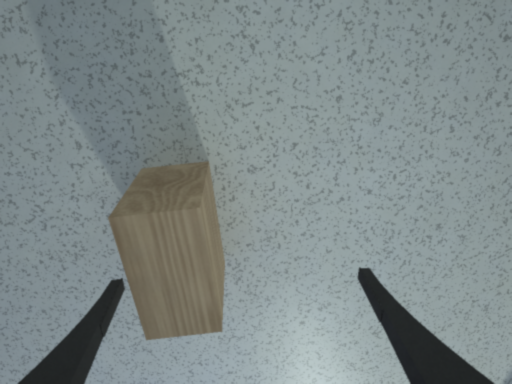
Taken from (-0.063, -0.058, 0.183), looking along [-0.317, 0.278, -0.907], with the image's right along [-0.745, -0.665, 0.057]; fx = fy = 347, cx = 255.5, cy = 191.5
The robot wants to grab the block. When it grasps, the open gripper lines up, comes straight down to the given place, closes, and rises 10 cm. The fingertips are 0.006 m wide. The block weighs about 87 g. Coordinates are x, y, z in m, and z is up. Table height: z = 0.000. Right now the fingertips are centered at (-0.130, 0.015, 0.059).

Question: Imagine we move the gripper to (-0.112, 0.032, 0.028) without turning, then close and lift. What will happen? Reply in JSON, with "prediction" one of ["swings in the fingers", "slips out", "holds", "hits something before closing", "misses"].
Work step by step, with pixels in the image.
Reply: Open fingertips: (92, 246) and (293, 238)
Their height above the table: 0.028 m
Way in: clear.
The fingers overlap it by 0.028 m from their tips.
Width at the pads: 0.037 m
Once gripped, the pads press on it head-on.
Weight: about 87 g
Center of mass: (179, 245), 0.002 m horizontally from the middle of where it's gripped
The pads can hold that.
Answer: {"prediction": "holds"}

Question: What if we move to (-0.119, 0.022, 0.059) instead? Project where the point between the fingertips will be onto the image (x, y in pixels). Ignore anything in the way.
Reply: (212, 275)

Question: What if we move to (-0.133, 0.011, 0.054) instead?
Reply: (253, 268)

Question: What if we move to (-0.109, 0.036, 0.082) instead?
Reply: (167, 324)

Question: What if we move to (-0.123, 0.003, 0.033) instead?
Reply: (247, 221)

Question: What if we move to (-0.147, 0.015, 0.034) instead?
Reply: (266, 263)
